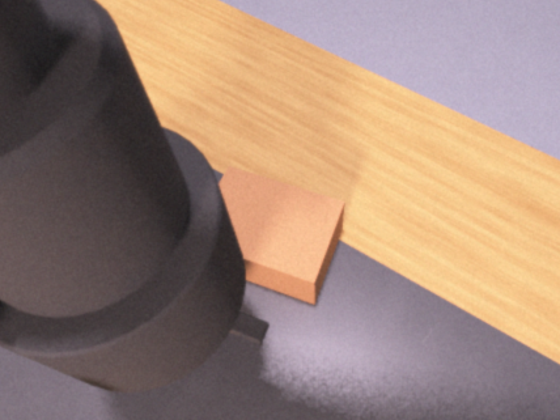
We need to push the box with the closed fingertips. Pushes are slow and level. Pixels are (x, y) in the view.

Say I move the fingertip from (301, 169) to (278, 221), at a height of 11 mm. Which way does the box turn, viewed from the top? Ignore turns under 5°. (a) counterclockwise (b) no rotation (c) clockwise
b

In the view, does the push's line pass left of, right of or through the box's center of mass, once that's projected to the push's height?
Through it

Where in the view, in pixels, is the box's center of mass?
(271, 233)

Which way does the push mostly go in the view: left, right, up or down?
down
